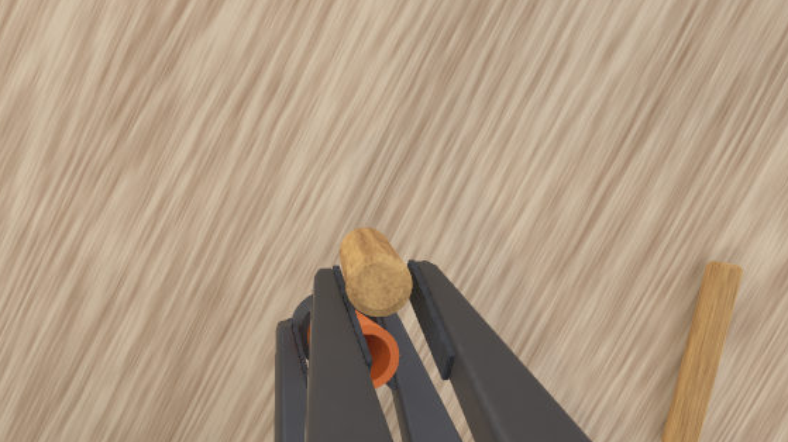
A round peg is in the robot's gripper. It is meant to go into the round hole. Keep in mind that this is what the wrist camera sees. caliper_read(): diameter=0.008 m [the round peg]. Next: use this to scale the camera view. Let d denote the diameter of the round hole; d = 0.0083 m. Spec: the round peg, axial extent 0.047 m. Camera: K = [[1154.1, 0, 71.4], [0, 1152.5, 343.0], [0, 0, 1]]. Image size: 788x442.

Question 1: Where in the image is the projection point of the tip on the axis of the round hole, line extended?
(370, 361)
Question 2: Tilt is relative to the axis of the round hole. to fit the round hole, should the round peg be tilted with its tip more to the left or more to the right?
left
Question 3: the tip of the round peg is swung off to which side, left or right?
right
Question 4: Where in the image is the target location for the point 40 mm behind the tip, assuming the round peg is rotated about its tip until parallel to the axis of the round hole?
(449, 292)
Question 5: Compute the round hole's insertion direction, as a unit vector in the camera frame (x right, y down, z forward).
[-0.02, -0.21, 0.98]
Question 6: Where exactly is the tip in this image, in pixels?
(364, 251)
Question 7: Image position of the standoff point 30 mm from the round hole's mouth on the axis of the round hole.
(423, 404)
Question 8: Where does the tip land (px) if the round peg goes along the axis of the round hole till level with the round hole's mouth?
(360, 249)
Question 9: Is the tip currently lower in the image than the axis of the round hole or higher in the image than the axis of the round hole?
Higher
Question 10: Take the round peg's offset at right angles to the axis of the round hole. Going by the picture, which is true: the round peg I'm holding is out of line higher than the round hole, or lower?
higher
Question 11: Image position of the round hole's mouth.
(365, 358)
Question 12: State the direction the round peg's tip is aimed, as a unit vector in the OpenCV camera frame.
[0.21, -0.17, 0.96]
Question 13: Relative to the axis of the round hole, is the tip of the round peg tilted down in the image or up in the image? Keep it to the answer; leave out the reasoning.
Down
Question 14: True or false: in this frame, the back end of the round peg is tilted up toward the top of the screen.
True
